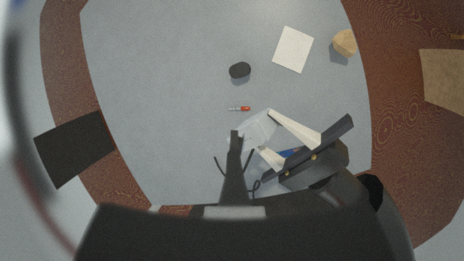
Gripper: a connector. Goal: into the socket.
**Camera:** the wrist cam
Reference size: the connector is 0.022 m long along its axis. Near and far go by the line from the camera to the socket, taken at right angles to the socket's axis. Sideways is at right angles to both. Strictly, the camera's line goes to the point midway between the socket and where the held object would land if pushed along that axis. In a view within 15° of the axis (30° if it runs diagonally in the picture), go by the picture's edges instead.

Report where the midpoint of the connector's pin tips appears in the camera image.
[243, 140]

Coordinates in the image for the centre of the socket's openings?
[243, 141]

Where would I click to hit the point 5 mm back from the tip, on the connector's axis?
[240, 145]

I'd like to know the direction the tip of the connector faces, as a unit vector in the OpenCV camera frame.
[0.43, -0.57, 0.70]

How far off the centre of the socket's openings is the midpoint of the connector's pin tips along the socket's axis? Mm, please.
4.9 mm

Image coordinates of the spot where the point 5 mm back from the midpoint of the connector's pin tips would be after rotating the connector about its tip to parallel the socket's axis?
[239, 144]

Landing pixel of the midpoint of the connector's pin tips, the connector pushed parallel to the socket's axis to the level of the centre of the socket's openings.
[246, 137]

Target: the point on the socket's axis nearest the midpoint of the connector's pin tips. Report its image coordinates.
[240, 144]

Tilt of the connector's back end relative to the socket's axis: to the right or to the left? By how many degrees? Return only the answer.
Right, 9°

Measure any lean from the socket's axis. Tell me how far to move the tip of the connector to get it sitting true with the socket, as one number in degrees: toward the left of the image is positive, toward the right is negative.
-9°

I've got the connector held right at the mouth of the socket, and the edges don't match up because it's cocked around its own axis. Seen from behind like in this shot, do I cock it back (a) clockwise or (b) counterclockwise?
a

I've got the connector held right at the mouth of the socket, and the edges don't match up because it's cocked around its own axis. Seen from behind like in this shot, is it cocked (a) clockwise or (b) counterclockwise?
b

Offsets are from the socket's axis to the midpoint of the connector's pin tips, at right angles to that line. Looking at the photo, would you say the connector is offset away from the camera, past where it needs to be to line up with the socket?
No

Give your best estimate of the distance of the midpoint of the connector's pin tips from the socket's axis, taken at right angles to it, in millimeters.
4.8 mm
